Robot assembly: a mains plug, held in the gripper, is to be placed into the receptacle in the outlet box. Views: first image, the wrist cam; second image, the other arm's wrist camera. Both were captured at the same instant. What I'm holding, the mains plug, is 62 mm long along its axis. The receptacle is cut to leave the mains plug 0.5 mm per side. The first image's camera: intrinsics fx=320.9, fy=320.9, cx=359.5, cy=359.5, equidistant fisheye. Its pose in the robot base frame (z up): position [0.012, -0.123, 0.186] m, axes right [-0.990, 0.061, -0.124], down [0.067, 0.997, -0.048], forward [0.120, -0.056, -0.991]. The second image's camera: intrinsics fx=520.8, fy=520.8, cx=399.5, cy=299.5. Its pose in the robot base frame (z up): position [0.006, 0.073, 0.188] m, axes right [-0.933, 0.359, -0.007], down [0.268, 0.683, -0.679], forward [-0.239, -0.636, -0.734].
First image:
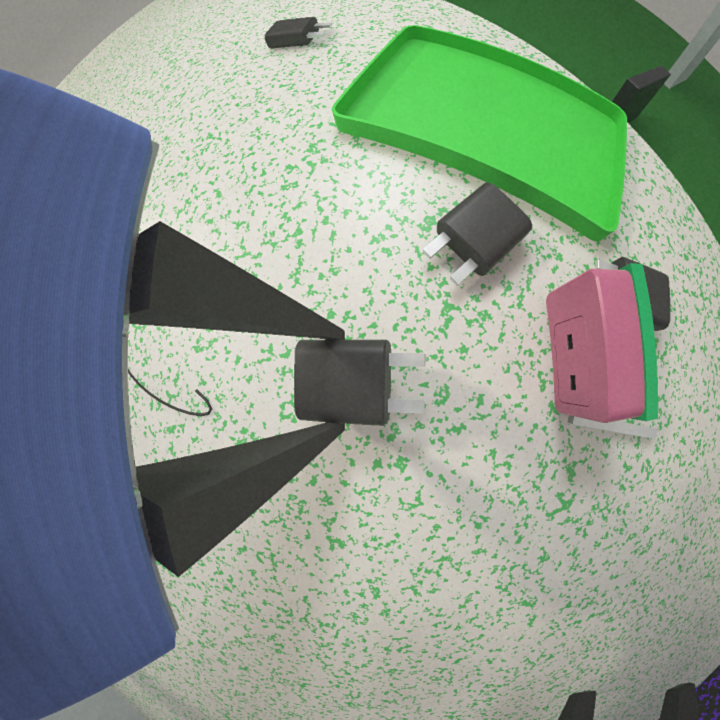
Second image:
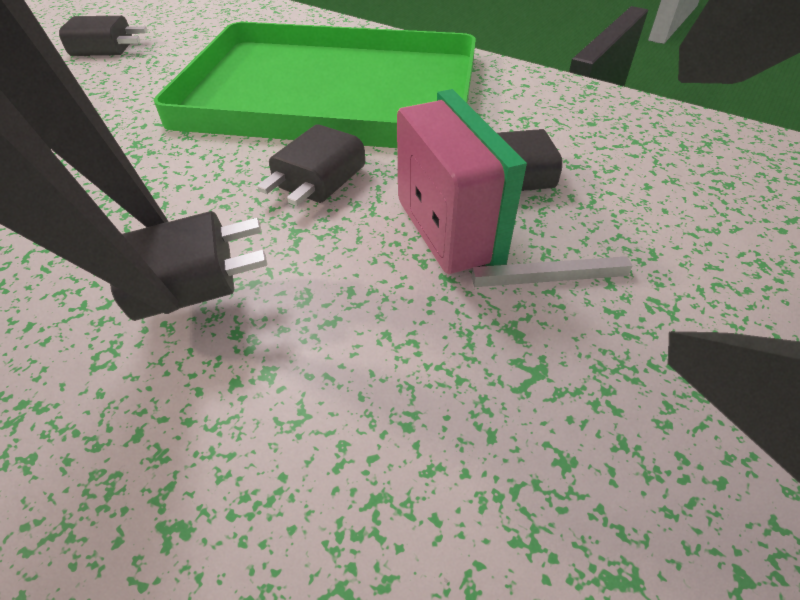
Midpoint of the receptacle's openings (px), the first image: (571, 362)
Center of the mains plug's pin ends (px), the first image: (425, 383)
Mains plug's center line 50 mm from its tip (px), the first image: (324, 380)
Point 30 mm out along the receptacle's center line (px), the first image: (523, 366)
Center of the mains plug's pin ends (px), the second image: (262, 240)
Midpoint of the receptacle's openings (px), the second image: (426, 206)
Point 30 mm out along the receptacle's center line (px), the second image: (370, 220)
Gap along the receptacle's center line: 82.9 mm
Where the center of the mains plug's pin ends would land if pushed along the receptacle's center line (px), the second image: (430, 200)
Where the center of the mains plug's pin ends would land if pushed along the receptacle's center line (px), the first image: (578, 370)
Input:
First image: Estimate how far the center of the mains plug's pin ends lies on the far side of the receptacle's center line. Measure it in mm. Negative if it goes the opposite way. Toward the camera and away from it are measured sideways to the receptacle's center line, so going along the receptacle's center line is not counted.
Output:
-6.8
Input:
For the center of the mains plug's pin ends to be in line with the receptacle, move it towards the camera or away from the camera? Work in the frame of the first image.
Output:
Away
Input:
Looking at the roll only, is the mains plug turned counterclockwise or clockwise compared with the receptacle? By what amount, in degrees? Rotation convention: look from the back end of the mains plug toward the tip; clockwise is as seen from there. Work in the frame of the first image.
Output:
Clockwise, 3°
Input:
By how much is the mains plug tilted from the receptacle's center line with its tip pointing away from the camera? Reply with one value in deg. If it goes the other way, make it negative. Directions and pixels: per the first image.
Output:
-6
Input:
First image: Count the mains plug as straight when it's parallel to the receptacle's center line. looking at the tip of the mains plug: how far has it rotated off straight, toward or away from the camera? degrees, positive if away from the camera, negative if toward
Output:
-6°
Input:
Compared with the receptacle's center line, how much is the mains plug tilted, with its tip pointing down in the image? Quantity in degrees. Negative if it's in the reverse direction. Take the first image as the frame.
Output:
5
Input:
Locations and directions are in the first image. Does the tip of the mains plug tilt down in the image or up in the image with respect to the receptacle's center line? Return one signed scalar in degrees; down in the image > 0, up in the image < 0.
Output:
5
